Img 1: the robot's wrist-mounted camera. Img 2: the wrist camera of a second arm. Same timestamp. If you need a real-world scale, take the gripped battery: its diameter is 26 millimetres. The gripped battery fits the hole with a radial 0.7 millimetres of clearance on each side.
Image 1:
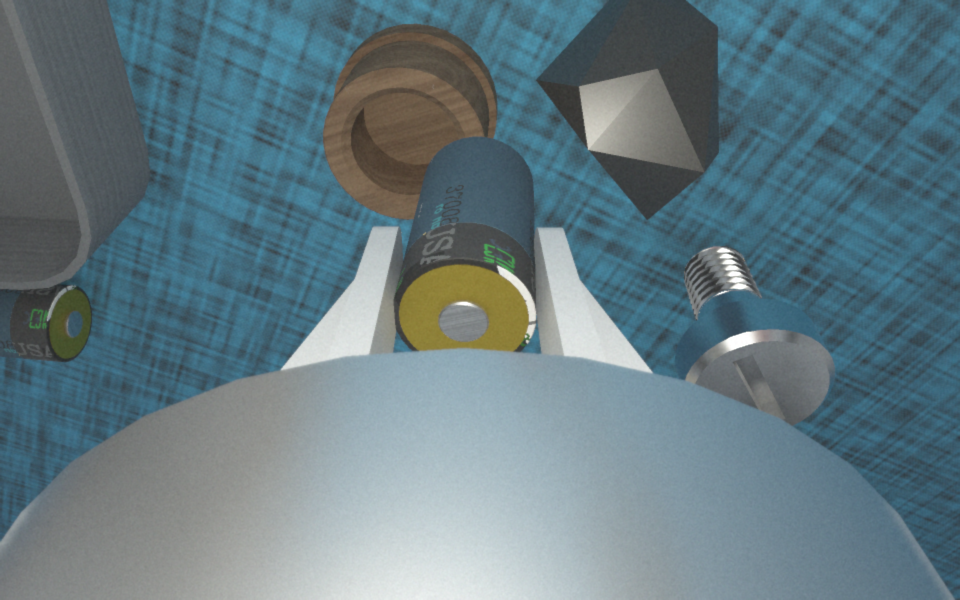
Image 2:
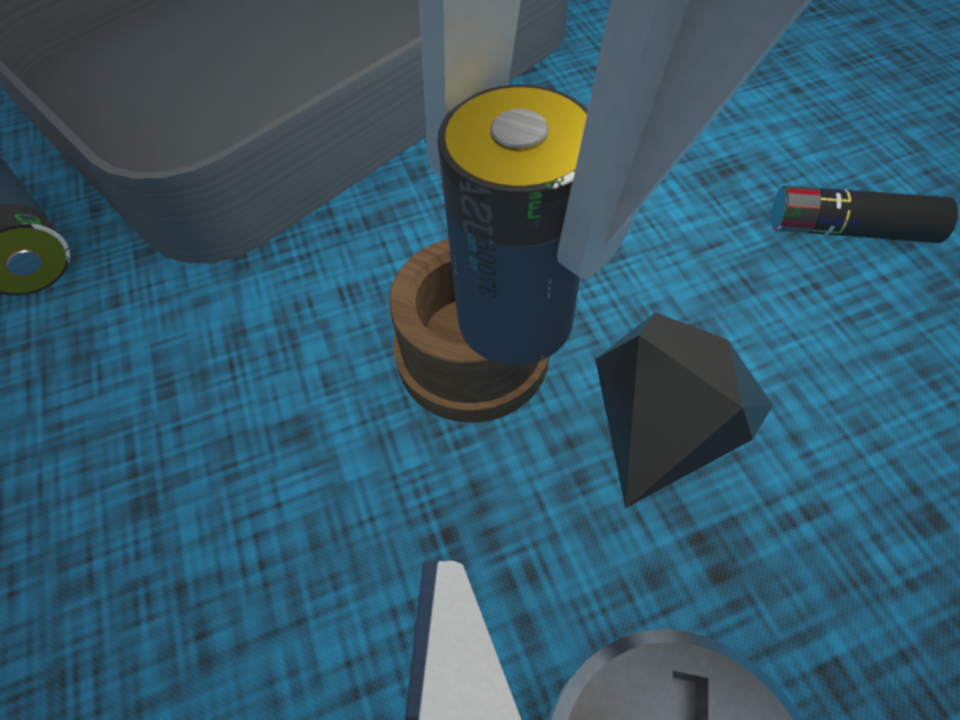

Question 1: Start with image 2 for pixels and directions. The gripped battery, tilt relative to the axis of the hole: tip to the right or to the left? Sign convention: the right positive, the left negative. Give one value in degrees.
0

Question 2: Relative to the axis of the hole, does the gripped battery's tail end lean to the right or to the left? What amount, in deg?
0°

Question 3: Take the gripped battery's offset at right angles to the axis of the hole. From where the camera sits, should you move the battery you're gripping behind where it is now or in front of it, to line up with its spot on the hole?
Behind

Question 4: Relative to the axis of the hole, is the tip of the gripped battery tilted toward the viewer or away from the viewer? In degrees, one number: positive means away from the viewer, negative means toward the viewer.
0

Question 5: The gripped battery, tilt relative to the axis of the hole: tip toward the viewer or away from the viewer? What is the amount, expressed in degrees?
0°

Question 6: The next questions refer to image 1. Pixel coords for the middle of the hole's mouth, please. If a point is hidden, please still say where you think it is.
[404, 149]

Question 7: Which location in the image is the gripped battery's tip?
[478, 187]

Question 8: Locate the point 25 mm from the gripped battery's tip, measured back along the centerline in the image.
[472, 244]

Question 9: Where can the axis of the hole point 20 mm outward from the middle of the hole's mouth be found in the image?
[391, 187]

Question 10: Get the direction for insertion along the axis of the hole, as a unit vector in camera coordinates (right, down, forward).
[0.05, -0.60, 0.80]

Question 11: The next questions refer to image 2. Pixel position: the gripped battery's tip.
[515, 317]

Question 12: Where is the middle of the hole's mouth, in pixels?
[468, 294]

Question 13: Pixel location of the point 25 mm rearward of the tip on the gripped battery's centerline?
[516, 241]

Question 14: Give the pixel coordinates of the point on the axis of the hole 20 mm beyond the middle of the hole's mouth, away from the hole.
[463, 240]

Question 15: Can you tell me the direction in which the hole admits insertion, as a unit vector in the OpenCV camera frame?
[0.03, 0.53, 0.85]

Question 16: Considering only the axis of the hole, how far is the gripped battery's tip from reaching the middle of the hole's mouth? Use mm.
11.8 mm

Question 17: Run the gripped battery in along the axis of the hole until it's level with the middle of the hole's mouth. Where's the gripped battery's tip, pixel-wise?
[514, 345]

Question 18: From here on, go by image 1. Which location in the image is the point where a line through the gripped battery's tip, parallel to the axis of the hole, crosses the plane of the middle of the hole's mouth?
[481, 165]
